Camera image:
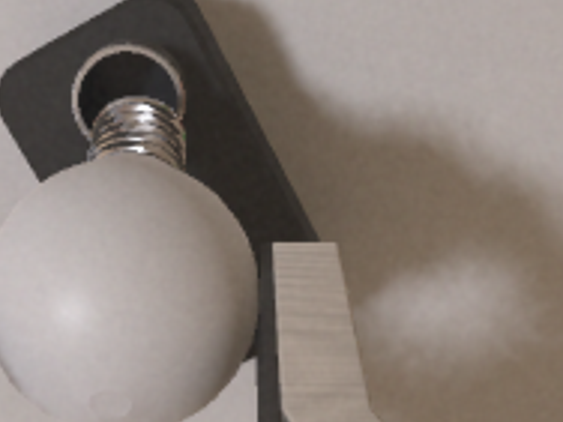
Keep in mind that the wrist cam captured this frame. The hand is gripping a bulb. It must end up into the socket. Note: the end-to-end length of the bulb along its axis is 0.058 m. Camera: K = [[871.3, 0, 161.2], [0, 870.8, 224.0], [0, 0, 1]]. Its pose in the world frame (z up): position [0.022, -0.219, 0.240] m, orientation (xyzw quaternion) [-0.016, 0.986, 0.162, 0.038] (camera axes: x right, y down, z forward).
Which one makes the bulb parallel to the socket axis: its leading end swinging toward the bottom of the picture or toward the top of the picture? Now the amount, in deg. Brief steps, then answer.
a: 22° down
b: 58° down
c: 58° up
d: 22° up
Leading end at x=138, y=135
50 mm back along its center line: x=115, y=353
If it were straight, that would be at x=95, y=227
The difference has a component of 137.2 px toward the bottom of the picture
At about 7.36 px/mm, that's 137.2 / 7.36 = 18.6 mm
Its tail end leans asin(18.6 / 50) = 22° that way, so its leading end points toward the top of the picture
Answer: a
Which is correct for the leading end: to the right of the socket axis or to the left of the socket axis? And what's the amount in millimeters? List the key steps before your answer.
Leading end at x=138, y=135, socket at x=127, y=101
Gap along the axis ≈ 10.0 mm
Pushed straight in, it lands at x=144, y=123
Its miss has a component of 16.5 px to the right
Scale that way ≈ 5.39 px/mm
Offset = 16.5 / 5.39 = 3.1 mm
Answer: 3.1 mm right
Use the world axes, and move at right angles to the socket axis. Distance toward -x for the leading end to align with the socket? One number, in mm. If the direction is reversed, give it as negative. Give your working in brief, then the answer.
Move to the right ≈ -3.1 mm, along [-1.00, -0.02, 0.00]
Move toward the bottom of the picture ≈ -3.9 mm, along [-0.02, 1.00, 0.00]
x: -3.1 × -1.0 + -3.9 × -0.02 = 3.2 mm
Answer: -3.2
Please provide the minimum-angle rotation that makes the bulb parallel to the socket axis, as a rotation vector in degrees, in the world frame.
[22, 2, 0]
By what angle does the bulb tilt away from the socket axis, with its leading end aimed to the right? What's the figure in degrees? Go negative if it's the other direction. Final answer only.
-2
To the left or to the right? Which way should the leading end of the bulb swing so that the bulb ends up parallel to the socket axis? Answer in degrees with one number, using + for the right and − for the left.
2
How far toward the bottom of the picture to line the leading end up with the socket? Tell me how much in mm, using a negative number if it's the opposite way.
-3.9
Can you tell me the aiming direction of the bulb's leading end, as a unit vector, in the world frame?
[0.04, -0.37, -0.93]
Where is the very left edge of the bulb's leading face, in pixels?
x=94, y=135
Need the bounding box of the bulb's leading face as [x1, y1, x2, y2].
[94, 97, 182, 170]
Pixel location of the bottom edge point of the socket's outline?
x=128, y=150
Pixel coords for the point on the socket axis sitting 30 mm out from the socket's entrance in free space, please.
x=104, y=138
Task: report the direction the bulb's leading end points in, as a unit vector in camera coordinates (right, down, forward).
[0.04, -0.65, 0.76]
